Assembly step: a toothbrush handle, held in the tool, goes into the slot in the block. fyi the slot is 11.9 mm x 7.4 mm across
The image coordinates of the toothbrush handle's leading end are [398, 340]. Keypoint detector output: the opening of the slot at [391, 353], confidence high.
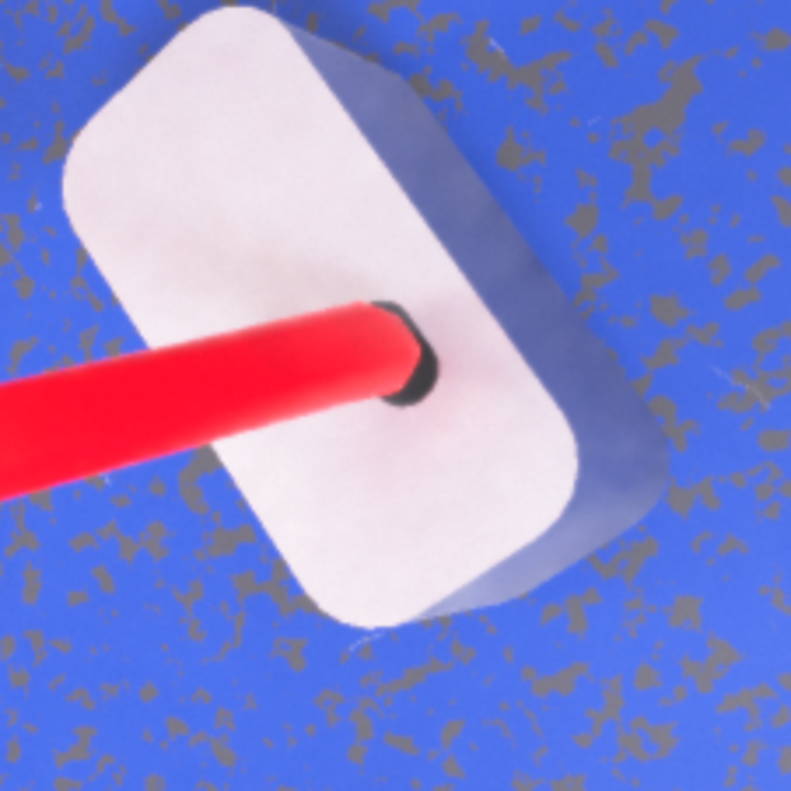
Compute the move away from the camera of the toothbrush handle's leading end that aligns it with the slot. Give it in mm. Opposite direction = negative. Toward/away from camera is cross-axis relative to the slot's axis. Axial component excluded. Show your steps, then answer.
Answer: Leading end at [398, 340], slot at [391, 353]
Gap along the axis ≈ 2.2 mm
Pushed straight in, it lands at [406, 341]
Its miss has a component of 12.4 px closer to the camera
Scale that way ≈ 9.46 px/mm
Offset = 12.4 / 9.46 = 1.3 mm
=> +1.3
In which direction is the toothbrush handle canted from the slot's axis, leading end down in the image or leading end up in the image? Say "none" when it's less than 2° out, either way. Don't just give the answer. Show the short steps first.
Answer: Leading end at [398, 340]
50 mm back along its center line: [30, 433]
If it were straight, that would be at [164, 308]
The difference has a component of 145.4 px down in the image
At about 12.21 px/mm, that's 145.4 / 12.21 = 11.9 mm
Its tail end leans asin(11.9 / 50) = 14° that way, so its leading end points up in the image
=> Up
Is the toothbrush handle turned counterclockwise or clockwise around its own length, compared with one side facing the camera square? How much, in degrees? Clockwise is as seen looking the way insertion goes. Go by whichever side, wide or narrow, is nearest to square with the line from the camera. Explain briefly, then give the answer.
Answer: Across its leading end, its midline runs from [381, 317] to [415, 363]
Square to the camera, that would run from [391, 311] to [404, 369]
So it's rolled about 27° counterclockwise
=> 27° counterclockwise
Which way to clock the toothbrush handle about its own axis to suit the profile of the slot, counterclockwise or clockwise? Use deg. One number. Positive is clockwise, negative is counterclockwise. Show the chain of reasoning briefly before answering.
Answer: Across its leading end, its midline runs from [381, 317] to [415, 363]
Matched to the slot, that would run from [382, 317] to [414, 364]
So it's rolled about 2° counterclockwise
=> +2
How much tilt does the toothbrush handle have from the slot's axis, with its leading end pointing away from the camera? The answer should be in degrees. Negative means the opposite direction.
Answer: -15
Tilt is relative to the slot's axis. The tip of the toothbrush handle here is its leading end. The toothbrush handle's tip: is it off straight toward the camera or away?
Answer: Toward, by 15°.
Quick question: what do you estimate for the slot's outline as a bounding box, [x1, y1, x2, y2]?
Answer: [344, 300, 439, 406]
